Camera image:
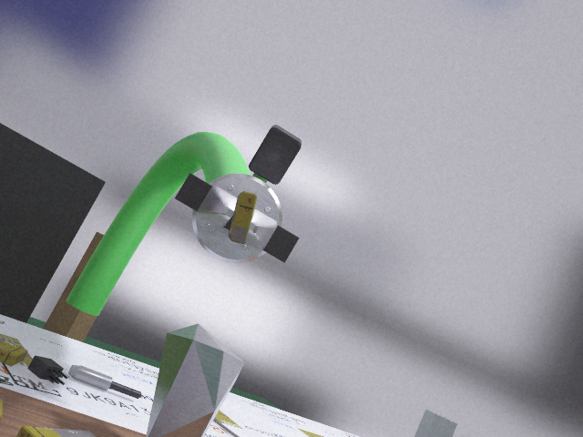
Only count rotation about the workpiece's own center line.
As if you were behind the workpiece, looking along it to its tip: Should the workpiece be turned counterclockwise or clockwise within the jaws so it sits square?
Counterclockwise

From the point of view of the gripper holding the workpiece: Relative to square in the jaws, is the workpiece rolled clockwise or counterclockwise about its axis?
Clockwise
